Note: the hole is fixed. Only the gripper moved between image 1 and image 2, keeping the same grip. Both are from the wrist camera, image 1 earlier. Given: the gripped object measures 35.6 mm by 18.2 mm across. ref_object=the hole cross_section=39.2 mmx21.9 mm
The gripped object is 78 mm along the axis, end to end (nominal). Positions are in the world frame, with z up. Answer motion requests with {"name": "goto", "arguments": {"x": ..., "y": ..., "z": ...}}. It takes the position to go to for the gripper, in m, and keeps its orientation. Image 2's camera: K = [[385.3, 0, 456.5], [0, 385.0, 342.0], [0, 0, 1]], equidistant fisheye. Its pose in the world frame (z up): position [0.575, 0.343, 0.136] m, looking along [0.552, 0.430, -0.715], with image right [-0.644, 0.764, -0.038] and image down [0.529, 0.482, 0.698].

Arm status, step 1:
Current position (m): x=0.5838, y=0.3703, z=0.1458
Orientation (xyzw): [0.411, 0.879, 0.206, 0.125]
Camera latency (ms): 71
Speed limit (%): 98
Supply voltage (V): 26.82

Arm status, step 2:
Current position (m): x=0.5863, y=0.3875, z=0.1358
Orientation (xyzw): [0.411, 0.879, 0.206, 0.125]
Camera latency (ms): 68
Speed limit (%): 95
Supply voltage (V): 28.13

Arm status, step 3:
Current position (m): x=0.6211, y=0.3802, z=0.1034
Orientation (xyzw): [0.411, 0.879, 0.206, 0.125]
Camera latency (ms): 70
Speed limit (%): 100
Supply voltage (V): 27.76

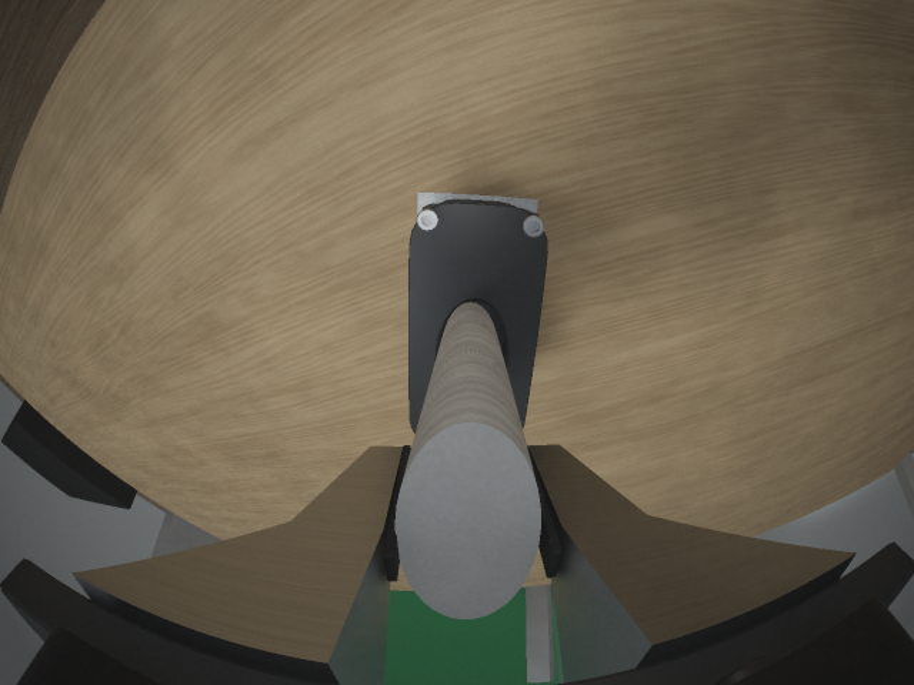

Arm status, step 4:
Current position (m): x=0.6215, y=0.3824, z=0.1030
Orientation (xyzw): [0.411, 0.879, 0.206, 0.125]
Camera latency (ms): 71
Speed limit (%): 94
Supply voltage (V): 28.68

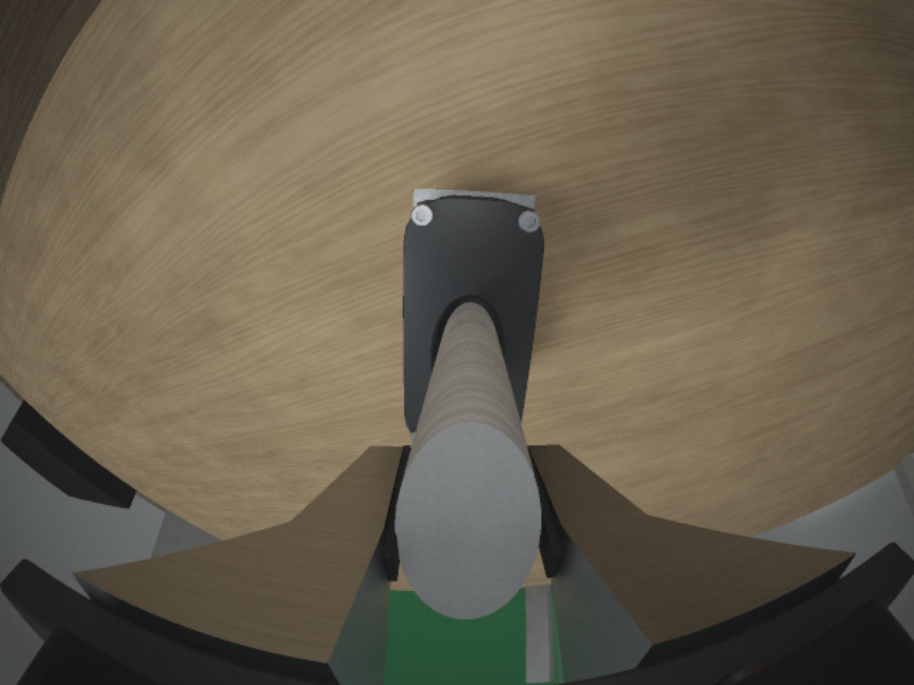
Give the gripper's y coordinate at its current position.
0.3824
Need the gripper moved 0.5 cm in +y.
{"name": "goto", "arguments": {"x": 0.6215, "y": 0.3874, "z": 0.1030}}
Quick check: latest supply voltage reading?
28.68 V
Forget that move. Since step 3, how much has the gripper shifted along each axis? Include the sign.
x=0.0004, y=0.0022, z=-0.0004
